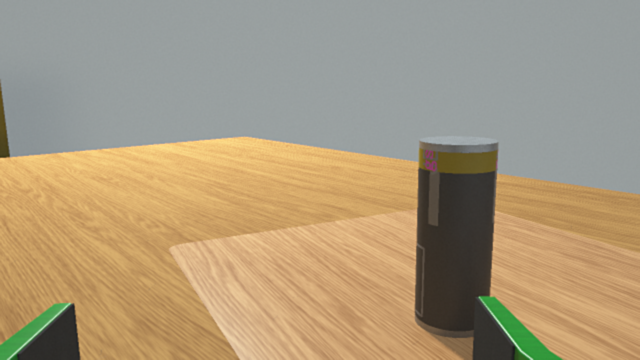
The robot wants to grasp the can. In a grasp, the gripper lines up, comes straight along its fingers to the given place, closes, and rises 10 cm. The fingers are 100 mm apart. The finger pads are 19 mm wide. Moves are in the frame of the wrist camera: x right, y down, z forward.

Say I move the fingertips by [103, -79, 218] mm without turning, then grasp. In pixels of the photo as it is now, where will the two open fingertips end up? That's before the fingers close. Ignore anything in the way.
[381, 123] and [527, 121]

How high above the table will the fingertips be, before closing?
147 mm

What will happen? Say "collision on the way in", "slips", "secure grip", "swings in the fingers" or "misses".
misses

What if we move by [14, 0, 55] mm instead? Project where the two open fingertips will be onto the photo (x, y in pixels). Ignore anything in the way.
[190, 290] and [467, 286]

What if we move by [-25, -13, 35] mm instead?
[53, 263] and [364, 258]

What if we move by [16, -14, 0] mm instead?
[140, 284] and [534, 278]
